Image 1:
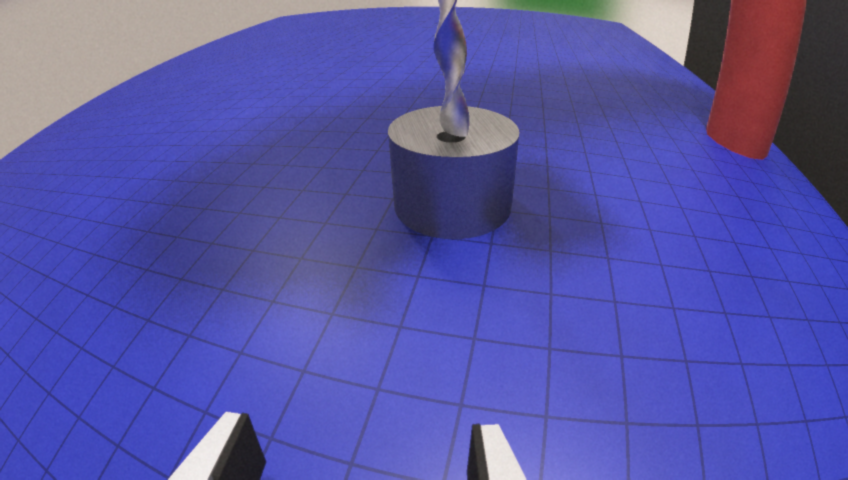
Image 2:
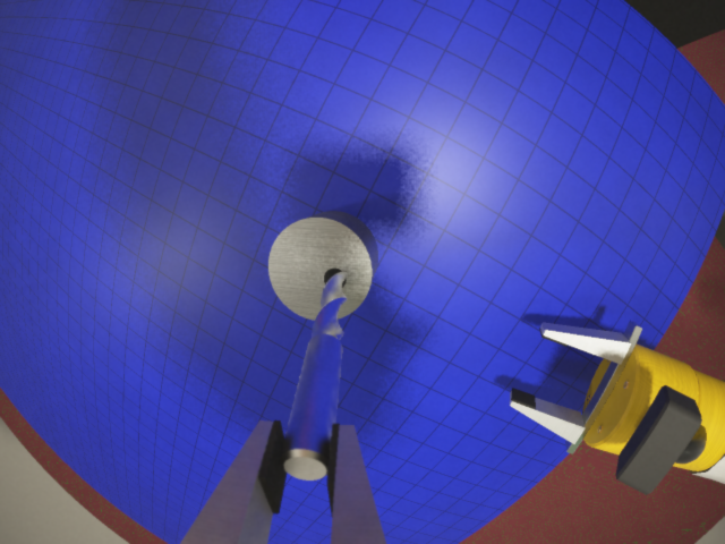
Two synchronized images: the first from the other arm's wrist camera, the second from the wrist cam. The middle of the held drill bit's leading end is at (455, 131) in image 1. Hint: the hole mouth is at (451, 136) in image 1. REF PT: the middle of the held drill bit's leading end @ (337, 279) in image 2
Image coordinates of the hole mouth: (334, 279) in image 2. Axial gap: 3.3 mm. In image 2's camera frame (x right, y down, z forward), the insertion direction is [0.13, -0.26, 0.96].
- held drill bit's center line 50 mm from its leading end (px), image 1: (448, 21)
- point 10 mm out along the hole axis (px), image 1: (451, 115)
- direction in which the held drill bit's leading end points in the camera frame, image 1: [0.09, 0.67, 0.73]
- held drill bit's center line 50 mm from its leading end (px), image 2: (329, 324)
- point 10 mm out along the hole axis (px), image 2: (331, 284)
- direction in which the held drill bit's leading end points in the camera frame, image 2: [0.00, -0.35, 0.94]
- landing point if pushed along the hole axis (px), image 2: (338, 277)
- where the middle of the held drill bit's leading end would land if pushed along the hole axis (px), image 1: (455, 138)

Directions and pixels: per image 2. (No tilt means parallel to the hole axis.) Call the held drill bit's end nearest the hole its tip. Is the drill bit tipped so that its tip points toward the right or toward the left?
Its tip points toward the left.

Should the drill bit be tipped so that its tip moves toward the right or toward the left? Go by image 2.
Its tip should move toward the right.

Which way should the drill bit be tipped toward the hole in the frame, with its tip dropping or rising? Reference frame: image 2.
dropping

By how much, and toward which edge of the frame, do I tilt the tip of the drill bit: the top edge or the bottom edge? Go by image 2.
5° toward the bottom edge

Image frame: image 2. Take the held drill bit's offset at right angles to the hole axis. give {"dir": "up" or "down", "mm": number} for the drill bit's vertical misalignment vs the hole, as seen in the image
{"dir": "up", "mm": 1}

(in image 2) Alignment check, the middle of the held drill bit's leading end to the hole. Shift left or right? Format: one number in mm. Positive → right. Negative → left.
-2

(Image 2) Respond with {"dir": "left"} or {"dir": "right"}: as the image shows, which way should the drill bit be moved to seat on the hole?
{"dir": "left"}

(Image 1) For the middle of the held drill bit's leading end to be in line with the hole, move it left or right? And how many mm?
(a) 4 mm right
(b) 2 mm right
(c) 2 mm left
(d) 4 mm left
c

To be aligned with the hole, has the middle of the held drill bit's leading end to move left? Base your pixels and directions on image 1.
yes
